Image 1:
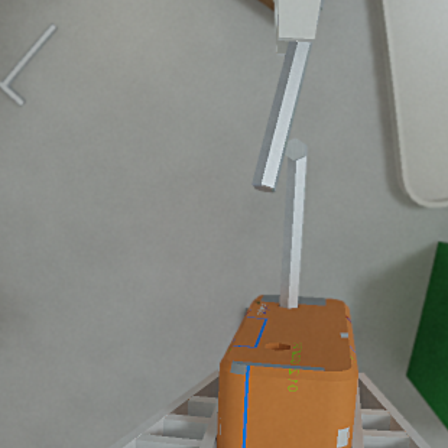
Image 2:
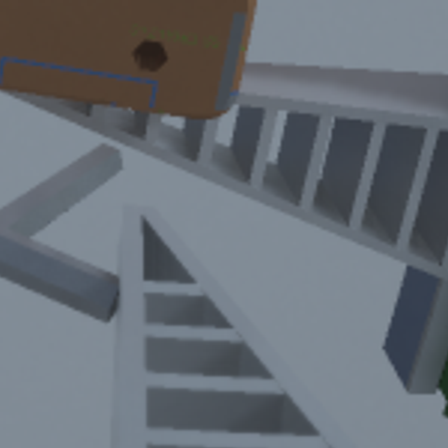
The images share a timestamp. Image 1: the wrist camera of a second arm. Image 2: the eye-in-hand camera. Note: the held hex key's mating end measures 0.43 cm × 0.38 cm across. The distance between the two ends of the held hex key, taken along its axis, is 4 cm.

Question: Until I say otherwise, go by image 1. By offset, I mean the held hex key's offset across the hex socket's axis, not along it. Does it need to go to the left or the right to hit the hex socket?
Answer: right
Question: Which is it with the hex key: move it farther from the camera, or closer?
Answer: Move it closer to the camera, 5 mm.
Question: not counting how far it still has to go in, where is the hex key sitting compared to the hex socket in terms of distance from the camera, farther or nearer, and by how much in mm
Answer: farther, 5 mm
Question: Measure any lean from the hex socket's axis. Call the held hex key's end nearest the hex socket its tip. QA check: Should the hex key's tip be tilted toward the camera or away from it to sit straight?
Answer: The tip should be tilted 17° away from the camera.
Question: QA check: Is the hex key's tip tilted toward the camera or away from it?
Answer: The tip is tilted 17° toward the camera.
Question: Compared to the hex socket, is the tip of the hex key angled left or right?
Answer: Left.
